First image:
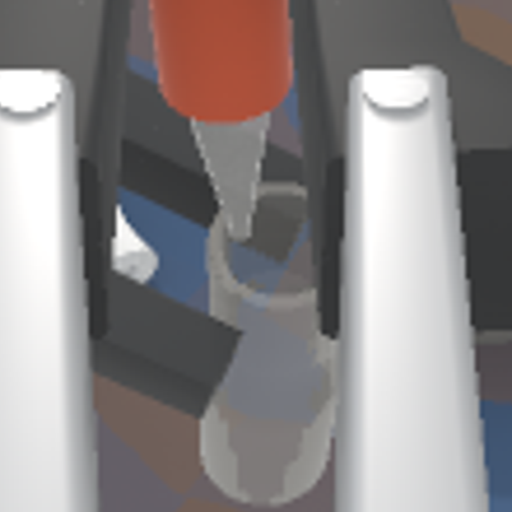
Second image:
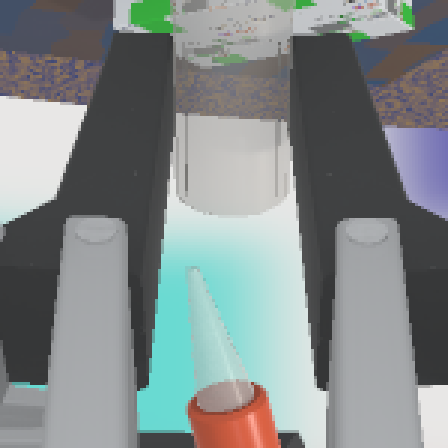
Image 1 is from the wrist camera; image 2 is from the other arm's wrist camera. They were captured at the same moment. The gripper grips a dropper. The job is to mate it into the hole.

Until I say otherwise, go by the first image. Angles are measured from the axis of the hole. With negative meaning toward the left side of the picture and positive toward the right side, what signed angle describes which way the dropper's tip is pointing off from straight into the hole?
+4°
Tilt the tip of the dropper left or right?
Left
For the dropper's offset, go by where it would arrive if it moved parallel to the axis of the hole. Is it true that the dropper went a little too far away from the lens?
No
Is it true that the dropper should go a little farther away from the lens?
Yes
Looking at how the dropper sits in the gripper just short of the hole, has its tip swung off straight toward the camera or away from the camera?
Its tip has swung 15° toward the camera.
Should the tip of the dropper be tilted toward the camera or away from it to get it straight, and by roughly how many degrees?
Away from the camera, 15°
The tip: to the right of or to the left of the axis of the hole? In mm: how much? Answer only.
5 mm left
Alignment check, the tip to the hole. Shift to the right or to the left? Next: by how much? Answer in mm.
5 mm right
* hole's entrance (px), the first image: (280, 243)
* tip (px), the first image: (239, 233)
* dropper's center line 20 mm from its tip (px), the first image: (230, 127)
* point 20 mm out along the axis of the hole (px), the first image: (285, 179)
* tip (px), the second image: (192, 267)
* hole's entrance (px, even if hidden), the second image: (231, 191)
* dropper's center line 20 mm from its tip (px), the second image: (216, 363)
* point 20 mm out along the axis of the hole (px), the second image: (231, 286)
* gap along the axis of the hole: 14 mm
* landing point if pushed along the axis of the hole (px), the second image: (191, 198)
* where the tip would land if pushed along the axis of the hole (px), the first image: (239, 277)
